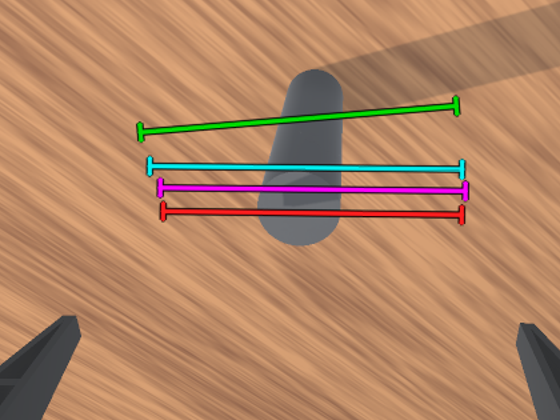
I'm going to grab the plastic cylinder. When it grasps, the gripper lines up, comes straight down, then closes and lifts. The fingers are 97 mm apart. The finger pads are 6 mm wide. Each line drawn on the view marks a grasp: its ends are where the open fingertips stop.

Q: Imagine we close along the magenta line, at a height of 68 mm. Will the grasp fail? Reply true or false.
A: false
